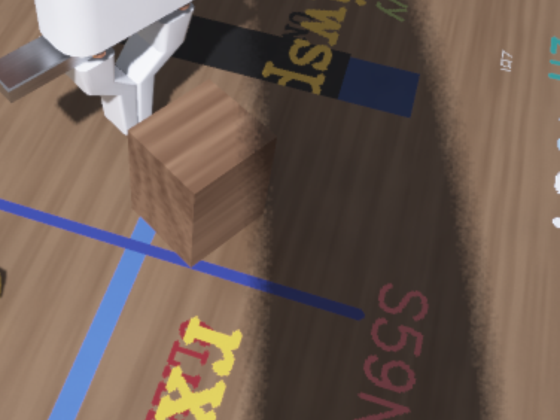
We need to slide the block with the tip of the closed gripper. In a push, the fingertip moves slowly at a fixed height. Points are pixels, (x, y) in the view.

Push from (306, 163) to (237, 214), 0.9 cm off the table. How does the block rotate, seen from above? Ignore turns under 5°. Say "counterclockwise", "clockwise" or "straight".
clockwise
